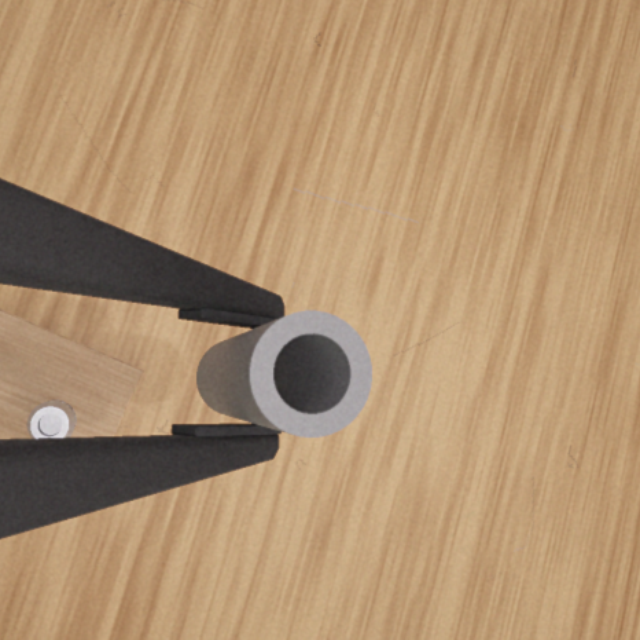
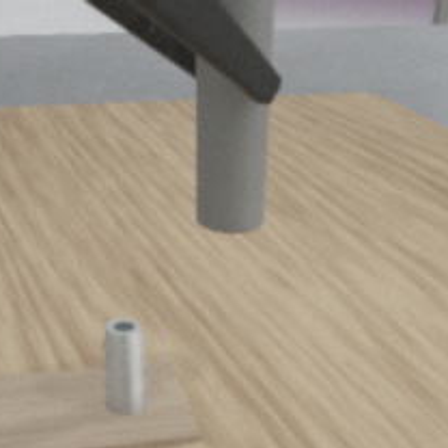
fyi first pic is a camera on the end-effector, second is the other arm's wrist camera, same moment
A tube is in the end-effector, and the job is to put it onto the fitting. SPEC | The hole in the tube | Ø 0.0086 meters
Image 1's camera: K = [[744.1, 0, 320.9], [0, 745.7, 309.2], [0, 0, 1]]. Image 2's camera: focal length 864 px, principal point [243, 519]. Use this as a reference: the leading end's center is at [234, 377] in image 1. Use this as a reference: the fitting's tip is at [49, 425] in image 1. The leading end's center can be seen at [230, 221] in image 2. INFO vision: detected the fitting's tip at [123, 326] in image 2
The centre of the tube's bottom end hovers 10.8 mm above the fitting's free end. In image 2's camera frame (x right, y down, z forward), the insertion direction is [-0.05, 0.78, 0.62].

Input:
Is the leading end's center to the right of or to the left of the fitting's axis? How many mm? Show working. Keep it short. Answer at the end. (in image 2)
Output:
Leading end at [230, 221], fitting at [123, 326]
Gap along the axis ≈ 10.8 mm
Pushed straight on, it lands at [227, 274]
Its miss has a component of 103.4 px to the right
Scale that way ≈ 5.19 px/mm
Offset = 103.4 / 5.19 = 19.9 mm
Answer: 19.9 mm right
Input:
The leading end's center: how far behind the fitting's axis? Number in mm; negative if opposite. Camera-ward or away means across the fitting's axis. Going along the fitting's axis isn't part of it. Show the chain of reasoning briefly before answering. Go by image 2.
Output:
Leading end at [230, 221], fitting at [123, 326]
Gap along the axis ≈ 10.8 mm
Pushed straight on, it lands at [227, 274]
Its miss has a component of 54.7 px away from the viewer
Scale that way ≈ 2.19 px/mm
Offset = 54.7 / 2.19 = 25.0 mm
Answer: 25.0
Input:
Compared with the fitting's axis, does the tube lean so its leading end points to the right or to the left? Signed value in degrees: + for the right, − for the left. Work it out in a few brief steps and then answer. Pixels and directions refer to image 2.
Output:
Leading end at [230, 221]
30 mm back along its center line: [234, 51]
If it were straight, that would be at [237, 51]
The difference has a component of 2.9 px to the left
At about 5.67 px/mm, that's 2.9 / 5.67 = 0.5 mm
Its back end leans asin(0.5 / 30) = 1° that way, so its leading end points to the right
Answer: 1
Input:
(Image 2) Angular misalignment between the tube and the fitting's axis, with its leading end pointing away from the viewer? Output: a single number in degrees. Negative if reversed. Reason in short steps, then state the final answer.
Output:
Leading end at [230, 221]
30 mm back along its center line: [234, 51]
If it were straight, that would be at [237, 51]
The difference has a component of 0.5 px toward the viewer
At about 1.17 px/mm, that's 0.5 / 1.17 = 0.4 mm
Its back end leans asin(0.4 / 30) = 1° that way, so its leading end points away from the viewer
Answer: 1
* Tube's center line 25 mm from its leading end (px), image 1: [261, 376]
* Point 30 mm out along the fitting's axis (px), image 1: [36, 436]
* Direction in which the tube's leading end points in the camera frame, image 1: [-0.27, 0.09, 0.96]
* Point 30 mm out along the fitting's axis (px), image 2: [117, 152]
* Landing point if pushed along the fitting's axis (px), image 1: [224, 377]
